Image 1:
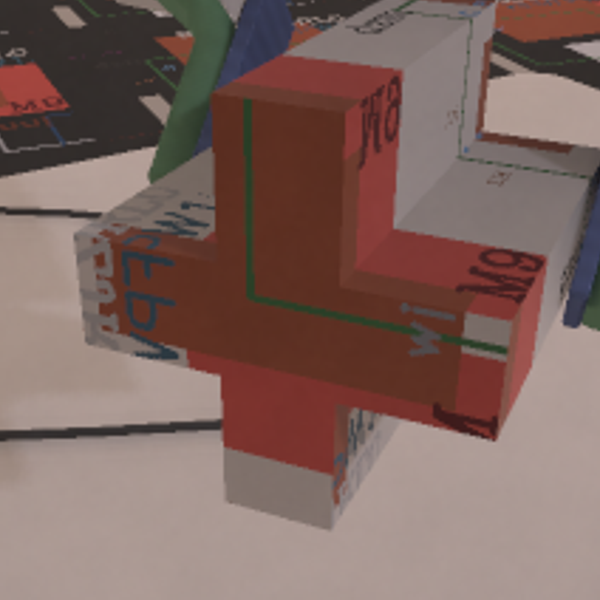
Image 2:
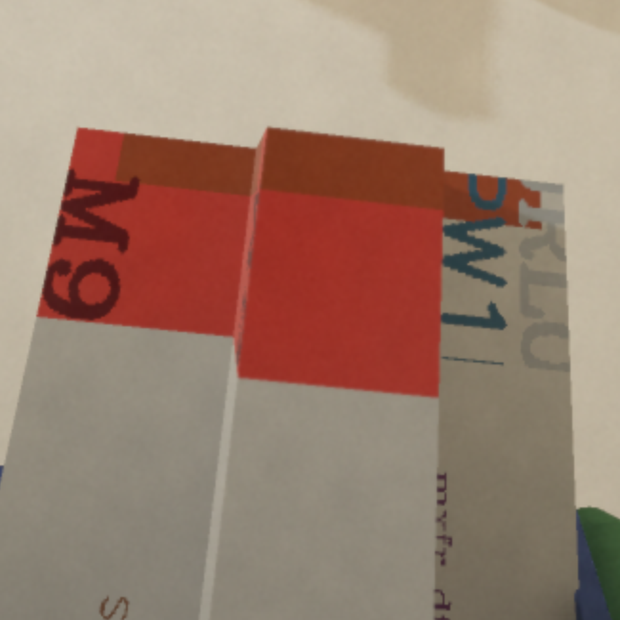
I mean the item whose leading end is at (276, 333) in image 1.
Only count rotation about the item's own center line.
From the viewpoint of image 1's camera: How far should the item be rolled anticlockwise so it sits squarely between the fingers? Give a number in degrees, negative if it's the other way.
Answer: -5
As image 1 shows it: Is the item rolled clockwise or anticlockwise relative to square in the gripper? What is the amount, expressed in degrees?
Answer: anticlockwise, 5°
